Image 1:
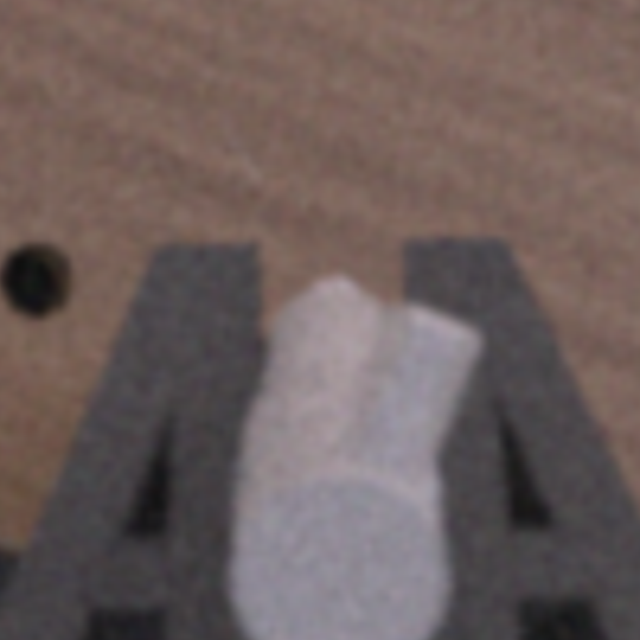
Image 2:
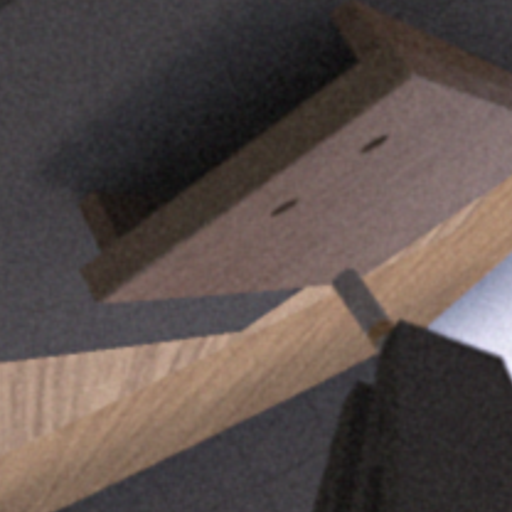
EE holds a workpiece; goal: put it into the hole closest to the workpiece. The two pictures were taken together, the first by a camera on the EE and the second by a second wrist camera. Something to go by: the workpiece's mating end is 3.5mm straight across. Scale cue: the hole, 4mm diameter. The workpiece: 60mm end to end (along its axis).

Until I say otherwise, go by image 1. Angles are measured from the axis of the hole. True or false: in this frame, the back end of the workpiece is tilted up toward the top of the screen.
False

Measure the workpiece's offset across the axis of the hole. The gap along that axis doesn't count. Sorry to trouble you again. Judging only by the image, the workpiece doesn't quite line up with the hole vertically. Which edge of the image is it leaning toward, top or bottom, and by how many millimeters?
Top, 2.6 mm

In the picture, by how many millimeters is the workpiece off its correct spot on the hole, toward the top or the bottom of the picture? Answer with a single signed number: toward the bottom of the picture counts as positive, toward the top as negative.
-2.6 mm

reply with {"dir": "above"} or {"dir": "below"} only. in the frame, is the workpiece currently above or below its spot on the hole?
{"dir": "above"}

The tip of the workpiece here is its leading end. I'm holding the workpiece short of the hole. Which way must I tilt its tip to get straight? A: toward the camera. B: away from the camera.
A

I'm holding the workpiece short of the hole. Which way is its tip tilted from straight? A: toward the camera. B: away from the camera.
B

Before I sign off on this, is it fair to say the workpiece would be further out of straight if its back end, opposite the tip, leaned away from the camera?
No
